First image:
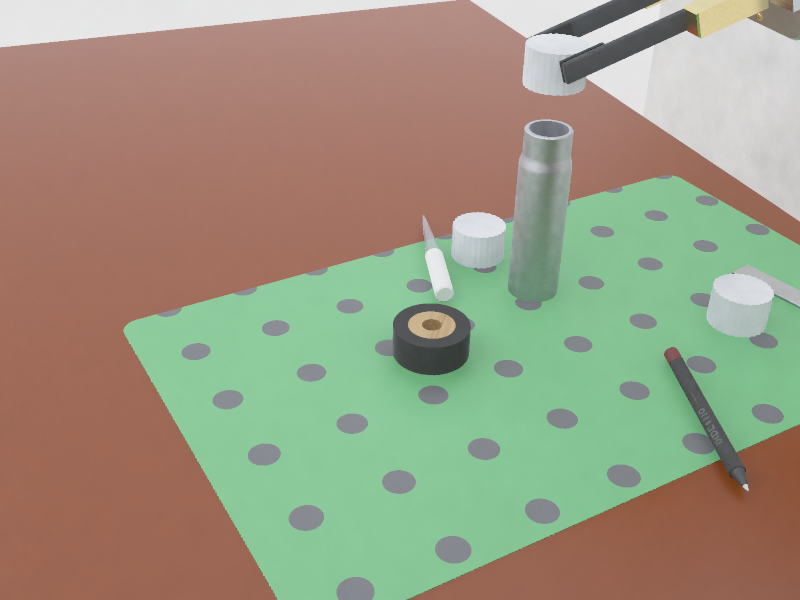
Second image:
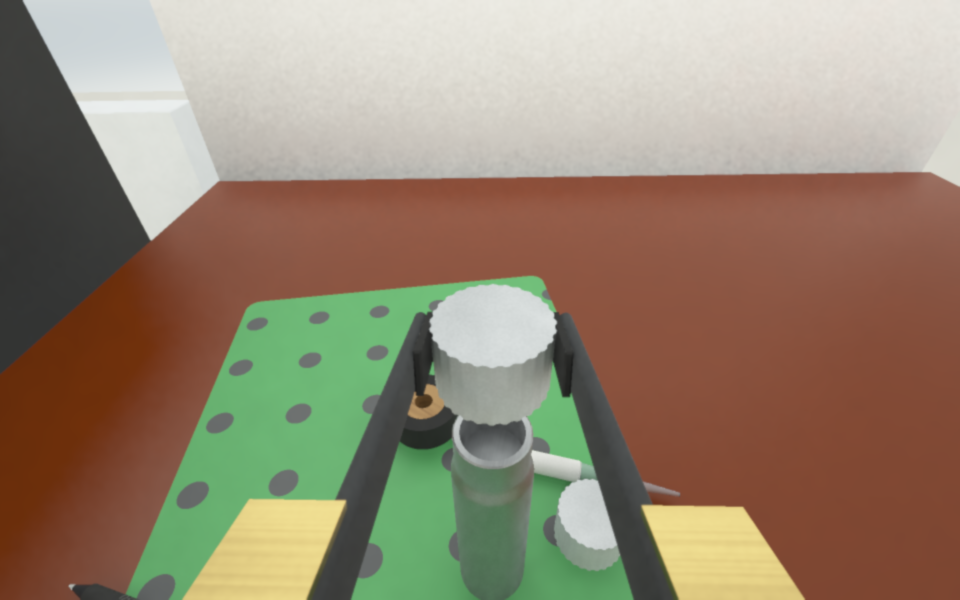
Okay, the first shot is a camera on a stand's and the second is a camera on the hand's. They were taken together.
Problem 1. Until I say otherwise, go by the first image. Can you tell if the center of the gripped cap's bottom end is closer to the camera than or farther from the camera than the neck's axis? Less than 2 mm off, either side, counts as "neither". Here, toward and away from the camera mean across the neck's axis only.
neither
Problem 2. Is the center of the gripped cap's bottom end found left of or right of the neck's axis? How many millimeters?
0 mm
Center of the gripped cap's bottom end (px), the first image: [553, 84]
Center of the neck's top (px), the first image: [549, 128]
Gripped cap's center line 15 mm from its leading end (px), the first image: [556, 58]
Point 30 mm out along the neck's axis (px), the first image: [554, 79]
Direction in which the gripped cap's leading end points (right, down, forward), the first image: [-0.01, 0.84, 0.55]
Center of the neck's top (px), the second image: [492, 431]
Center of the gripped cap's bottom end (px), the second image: [492, 378]
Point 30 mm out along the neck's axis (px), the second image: [492, 372]
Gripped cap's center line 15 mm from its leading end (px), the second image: [492, 343]
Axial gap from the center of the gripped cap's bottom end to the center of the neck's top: 27 mm
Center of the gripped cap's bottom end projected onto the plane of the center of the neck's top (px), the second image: [492, 431]
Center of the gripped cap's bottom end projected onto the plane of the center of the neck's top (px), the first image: [549, 128]
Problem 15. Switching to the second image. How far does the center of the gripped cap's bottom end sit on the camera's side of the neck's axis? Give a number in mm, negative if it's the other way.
0
